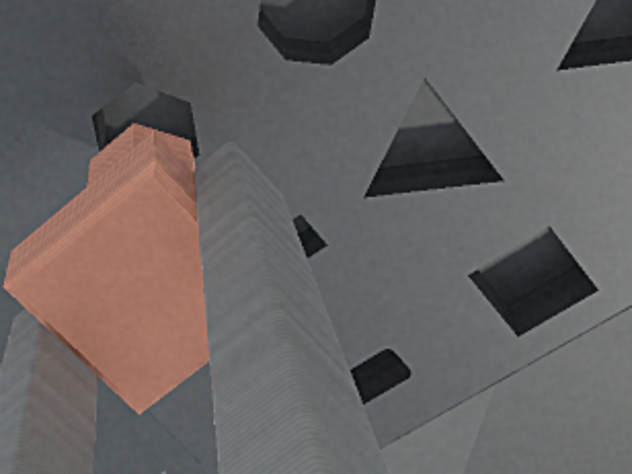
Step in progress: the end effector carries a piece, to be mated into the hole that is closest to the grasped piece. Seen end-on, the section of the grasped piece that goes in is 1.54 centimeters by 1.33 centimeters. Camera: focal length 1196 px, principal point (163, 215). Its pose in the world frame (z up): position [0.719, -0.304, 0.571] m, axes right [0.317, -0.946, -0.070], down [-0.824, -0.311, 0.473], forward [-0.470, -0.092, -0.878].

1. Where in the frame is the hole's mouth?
(145, 135)
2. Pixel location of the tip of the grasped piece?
(146, 177)
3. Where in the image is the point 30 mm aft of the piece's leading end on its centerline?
(146, 280)
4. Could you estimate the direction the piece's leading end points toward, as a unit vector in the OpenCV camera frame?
[-0.01, -0.40, 0.91]
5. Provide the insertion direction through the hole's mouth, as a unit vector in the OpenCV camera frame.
[0.07, -0.47, 0.88]
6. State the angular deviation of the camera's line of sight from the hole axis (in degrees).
25°
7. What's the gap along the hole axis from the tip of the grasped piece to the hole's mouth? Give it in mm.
10.5 mm
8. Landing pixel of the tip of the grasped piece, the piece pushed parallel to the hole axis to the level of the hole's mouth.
(152, 143)
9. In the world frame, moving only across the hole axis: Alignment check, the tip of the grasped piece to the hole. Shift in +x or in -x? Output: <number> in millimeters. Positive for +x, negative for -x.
0.9
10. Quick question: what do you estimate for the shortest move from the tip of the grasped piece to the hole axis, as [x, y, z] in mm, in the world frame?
[0.9, 1.2, 0.0]
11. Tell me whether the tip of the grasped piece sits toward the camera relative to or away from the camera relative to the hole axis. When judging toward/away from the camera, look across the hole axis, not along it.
away
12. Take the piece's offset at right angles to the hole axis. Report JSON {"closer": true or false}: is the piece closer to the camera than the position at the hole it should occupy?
{"closer": false}
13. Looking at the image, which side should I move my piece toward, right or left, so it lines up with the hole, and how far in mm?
Left, 1.1 mm
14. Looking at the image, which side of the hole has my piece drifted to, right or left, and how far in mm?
Right, 1.1 mm
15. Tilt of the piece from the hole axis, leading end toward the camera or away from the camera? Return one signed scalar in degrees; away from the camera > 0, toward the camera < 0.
5
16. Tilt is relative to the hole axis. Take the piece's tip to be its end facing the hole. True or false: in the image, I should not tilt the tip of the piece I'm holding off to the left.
True
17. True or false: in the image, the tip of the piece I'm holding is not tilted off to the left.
False
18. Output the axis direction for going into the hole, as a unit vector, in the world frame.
[0.00, 0.00, -1.00]
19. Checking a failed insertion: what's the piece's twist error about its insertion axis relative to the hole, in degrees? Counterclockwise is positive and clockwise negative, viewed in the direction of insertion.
2°
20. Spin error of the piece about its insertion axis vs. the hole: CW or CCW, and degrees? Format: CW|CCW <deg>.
CCW 2
